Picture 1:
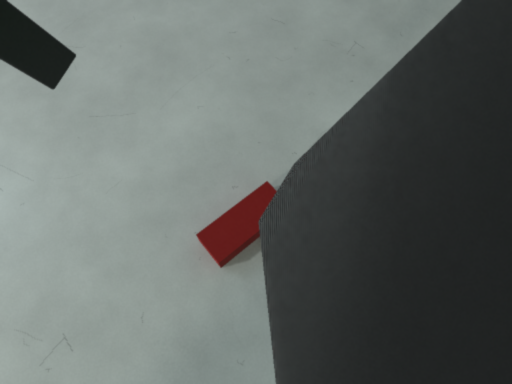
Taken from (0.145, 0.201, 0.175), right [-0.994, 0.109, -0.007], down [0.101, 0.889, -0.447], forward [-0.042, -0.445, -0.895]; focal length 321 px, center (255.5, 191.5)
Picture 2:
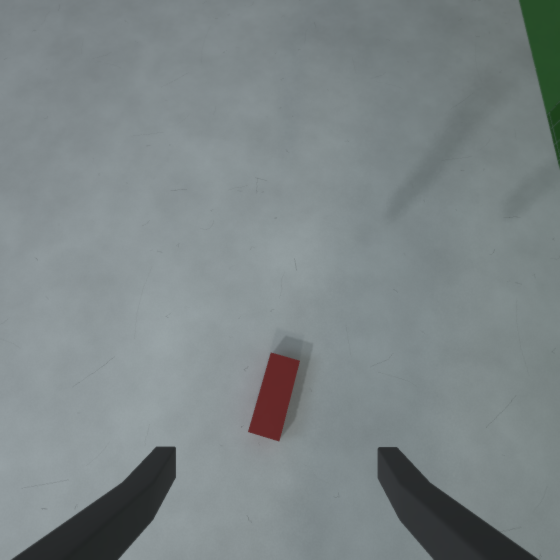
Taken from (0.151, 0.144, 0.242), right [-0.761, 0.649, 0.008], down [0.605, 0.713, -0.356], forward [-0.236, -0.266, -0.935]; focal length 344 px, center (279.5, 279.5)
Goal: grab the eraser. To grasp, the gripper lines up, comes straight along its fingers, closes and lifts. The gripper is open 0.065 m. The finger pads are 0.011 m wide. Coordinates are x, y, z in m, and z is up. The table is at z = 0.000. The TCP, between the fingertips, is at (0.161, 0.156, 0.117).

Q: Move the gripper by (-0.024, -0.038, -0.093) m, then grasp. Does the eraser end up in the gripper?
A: No
